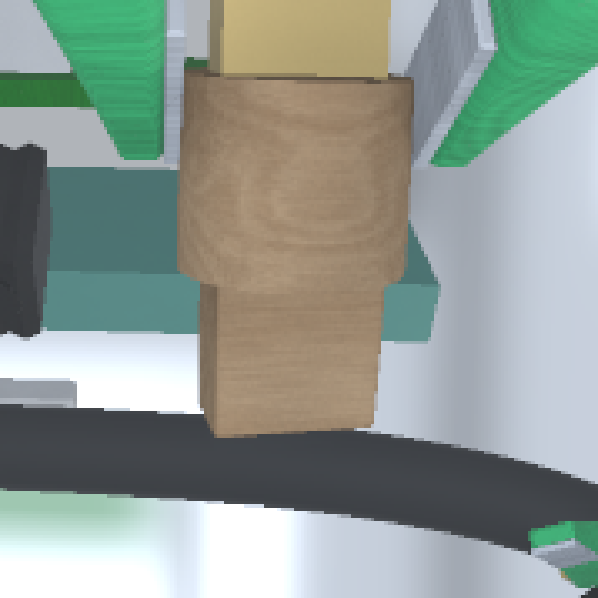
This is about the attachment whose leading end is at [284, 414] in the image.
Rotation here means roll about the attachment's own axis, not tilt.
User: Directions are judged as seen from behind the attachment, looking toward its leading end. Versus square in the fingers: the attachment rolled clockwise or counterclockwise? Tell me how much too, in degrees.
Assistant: Counterclockwise, 9°
